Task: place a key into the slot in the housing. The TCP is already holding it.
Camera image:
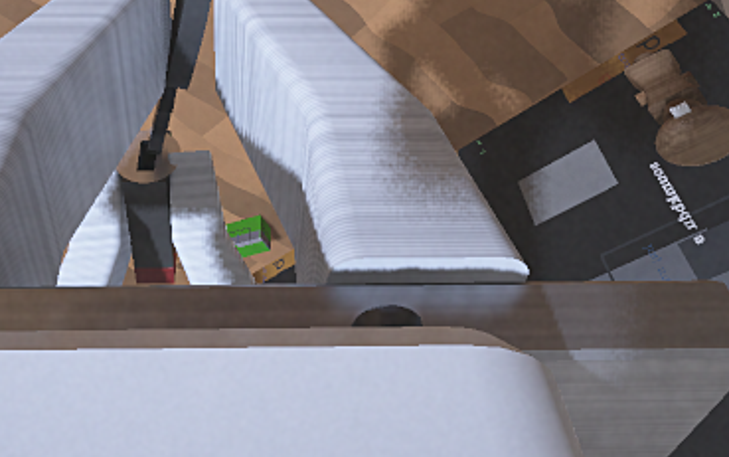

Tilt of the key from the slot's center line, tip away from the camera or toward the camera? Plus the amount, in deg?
6 degrees away
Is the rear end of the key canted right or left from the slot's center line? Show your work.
Tip at (154, 150)
30 mm back along its center line: (181, 38)
If it were straight, that would be at (142, 26)
The difference has a component of 37.8 px right
At about 6.2 px/mm, that's 37.8 / 6.2 = 6.1 mm
Its rear end leans asin(6.1 / 30) = 12° that way, so its tip points left
So: right
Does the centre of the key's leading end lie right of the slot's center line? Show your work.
Tip at (154, 150), slot at (147, 155)
Gap along the axis ≈ 0.8 mm
Pushed straight in, it lands at (154, 152)
Its miss has a component of 7.0 px right
Scale that way ≈ 5.35 px/mm
Offset = 7.0 / 5.35 = 1.3 mm
So: yes
